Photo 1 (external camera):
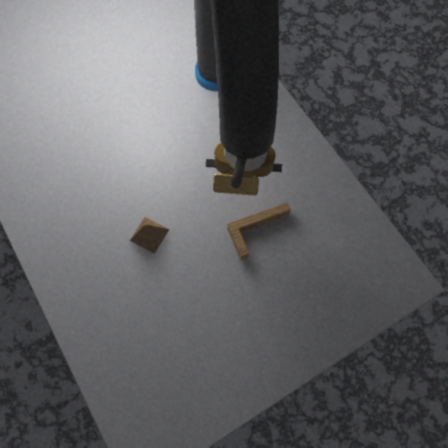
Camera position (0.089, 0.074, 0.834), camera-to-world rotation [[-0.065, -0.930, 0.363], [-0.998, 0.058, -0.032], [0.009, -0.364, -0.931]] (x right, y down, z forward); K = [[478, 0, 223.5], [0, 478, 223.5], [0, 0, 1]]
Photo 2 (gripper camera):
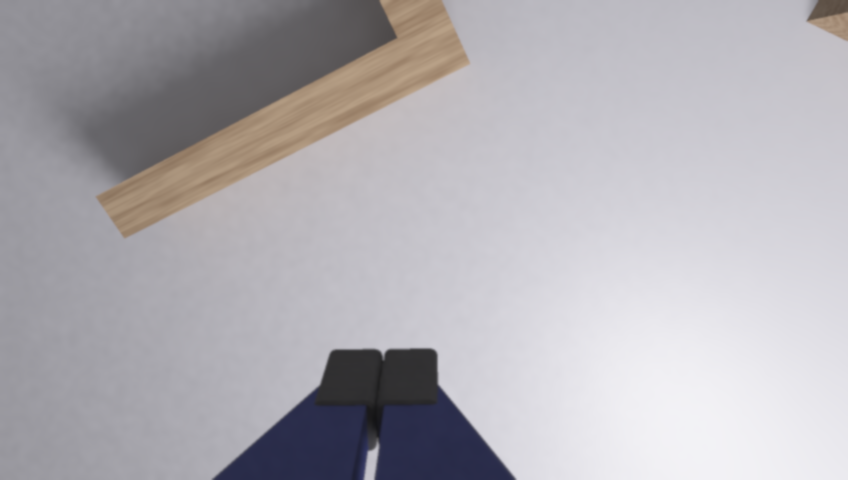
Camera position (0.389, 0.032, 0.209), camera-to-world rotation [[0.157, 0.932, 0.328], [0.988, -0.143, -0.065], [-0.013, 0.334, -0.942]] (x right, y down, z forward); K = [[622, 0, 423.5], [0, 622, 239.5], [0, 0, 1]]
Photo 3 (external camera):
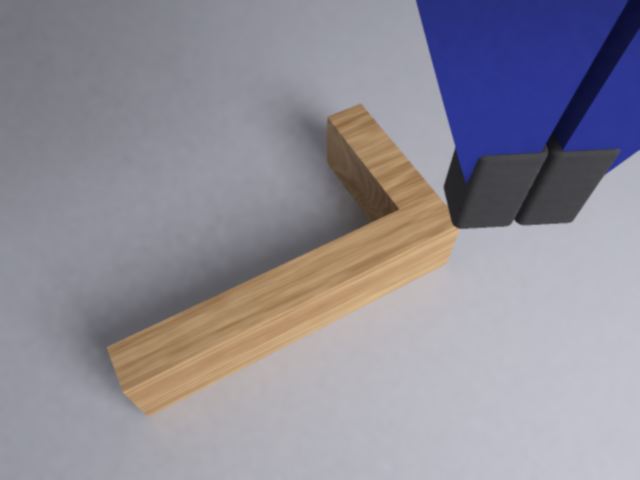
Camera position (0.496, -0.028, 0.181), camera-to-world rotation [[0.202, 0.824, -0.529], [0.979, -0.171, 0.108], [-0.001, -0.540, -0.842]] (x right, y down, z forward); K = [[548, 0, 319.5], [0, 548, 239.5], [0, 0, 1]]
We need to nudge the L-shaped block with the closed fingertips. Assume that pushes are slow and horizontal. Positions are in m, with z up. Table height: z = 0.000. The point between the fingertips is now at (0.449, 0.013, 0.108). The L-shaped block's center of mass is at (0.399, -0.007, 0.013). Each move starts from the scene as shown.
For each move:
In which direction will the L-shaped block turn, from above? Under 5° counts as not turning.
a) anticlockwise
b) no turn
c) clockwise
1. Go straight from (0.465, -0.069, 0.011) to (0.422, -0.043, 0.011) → c
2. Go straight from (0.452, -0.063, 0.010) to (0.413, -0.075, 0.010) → c
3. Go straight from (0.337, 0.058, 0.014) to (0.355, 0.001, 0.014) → a
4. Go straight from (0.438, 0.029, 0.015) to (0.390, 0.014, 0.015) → a
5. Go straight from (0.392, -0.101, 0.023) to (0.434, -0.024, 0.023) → a
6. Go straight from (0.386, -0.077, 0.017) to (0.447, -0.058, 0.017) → a
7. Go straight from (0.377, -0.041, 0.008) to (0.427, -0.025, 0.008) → a
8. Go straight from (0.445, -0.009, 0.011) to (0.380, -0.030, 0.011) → c
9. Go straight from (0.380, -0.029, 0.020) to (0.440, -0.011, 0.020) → a
